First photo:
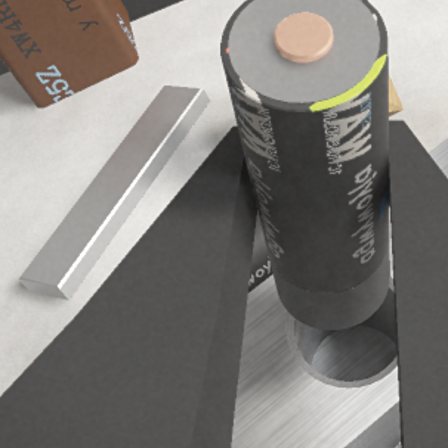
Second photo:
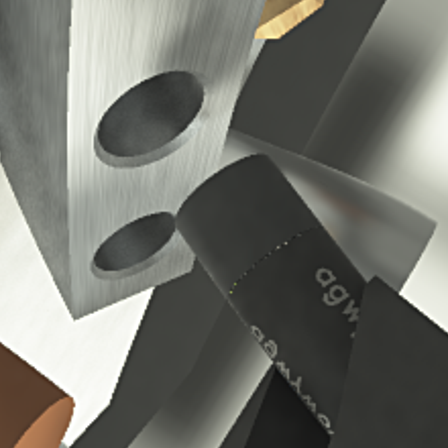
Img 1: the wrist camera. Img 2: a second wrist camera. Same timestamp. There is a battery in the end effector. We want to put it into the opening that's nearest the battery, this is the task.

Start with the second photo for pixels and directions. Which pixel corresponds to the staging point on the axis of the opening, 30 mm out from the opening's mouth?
(234, 247)

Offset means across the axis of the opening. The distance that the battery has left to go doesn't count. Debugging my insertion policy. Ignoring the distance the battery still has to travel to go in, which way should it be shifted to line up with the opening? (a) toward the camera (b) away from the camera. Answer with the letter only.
a

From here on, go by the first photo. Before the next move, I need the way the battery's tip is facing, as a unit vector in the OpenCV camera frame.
[0.02, 0.53, 0.85]

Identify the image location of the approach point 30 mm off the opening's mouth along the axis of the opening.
(341, 278)

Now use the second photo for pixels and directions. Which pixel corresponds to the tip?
(222, 191)

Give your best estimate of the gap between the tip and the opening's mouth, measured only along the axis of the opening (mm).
18.8

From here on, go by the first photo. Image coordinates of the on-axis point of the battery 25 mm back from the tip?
(325, 212)

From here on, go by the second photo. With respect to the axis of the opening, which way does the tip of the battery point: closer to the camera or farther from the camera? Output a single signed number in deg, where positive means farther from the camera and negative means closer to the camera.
-7

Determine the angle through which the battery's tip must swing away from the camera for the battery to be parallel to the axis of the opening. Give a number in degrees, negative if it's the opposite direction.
7

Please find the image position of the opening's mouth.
(155, 121)

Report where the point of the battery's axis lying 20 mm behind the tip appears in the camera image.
(288, 280)

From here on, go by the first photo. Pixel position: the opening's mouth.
(349, 323)

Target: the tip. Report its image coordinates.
(332, 277)

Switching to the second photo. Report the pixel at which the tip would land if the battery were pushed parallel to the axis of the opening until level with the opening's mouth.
(175, 117)

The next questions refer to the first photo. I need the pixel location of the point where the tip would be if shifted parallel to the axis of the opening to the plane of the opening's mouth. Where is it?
(338, 305)

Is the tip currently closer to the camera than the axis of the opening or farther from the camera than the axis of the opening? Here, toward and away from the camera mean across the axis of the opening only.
Farther

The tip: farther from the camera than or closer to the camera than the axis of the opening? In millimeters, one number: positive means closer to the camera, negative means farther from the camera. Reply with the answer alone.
-4.1

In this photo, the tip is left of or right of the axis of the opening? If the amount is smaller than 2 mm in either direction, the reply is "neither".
neither

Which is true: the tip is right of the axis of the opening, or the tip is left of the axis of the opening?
Left
